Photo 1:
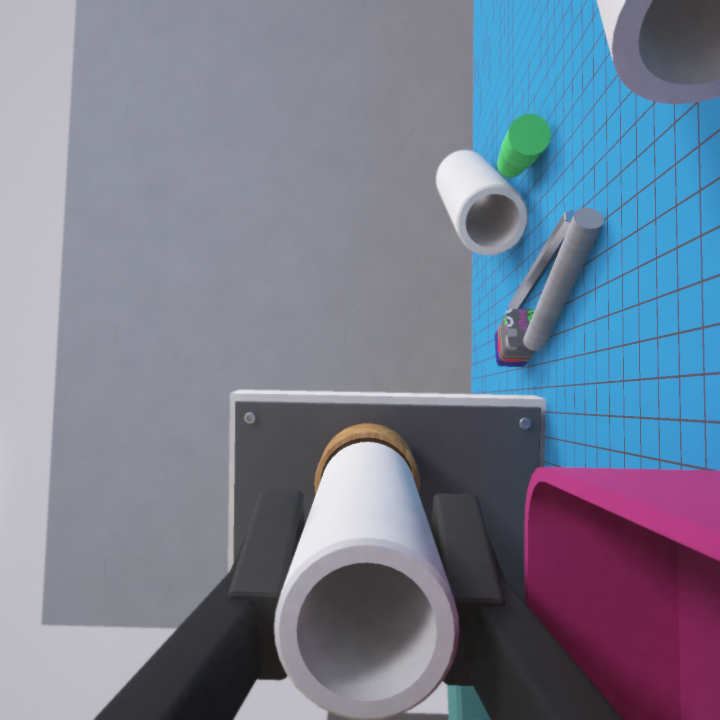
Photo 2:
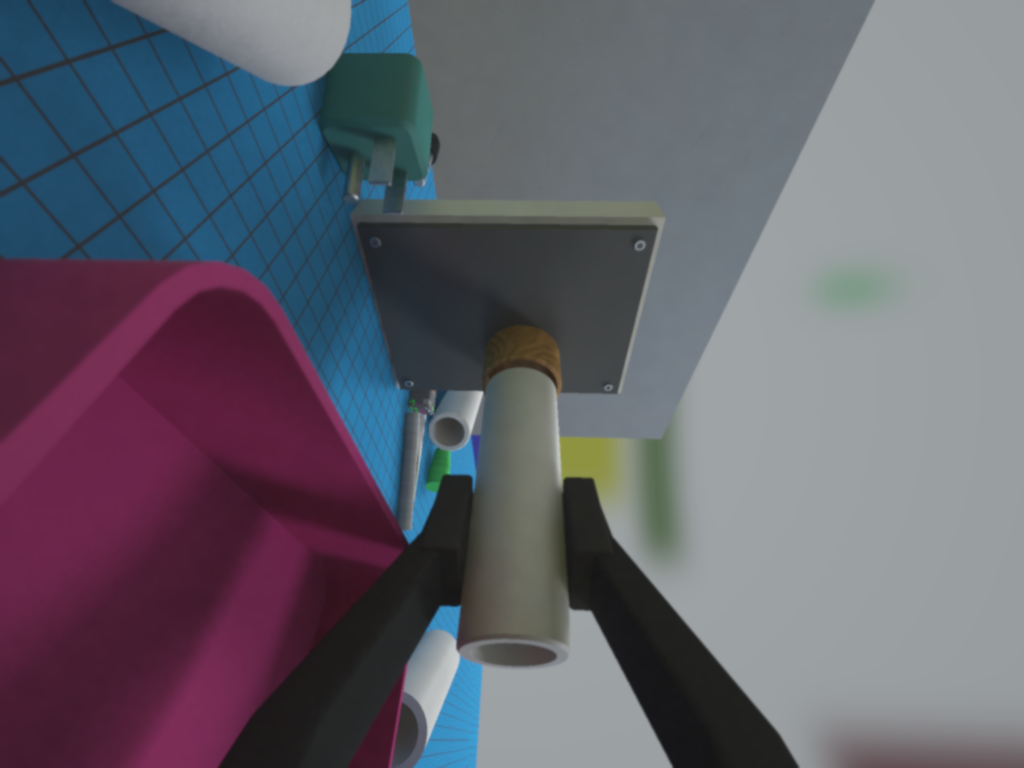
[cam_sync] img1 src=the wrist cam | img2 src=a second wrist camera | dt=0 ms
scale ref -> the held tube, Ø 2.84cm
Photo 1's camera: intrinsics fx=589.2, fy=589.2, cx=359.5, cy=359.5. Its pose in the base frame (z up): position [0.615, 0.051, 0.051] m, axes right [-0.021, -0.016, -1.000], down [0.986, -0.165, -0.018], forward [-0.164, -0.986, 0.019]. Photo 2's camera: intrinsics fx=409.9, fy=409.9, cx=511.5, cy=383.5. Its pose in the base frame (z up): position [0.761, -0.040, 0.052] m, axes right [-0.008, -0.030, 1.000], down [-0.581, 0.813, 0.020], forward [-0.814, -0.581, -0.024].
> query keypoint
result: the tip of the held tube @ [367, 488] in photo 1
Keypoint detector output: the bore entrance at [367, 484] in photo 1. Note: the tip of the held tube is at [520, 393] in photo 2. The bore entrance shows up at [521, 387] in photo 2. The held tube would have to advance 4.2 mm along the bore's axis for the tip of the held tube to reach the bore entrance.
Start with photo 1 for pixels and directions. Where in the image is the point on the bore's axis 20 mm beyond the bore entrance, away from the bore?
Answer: [366, 501]
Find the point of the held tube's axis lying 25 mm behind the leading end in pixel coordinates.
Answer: [367, 511]
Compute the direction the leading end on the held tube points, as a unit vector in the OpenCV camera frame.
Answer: [0.01, -0.02, 1.00]
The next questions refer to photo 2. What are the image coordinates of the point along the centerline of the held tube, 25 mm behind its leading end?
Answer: [519, 443]
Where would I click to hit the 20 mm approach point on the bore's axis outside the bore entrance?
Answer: [520, 424]
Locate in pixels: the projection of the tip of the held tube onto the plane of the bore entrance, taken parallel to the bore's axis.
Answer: [520, 386]
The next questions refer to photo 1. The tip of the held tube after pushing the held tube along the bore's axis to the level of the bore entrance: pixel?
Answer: [367, 485]
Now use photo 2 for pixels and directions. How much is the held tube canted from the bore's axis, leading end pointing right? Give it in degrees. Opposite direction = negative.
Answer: 0
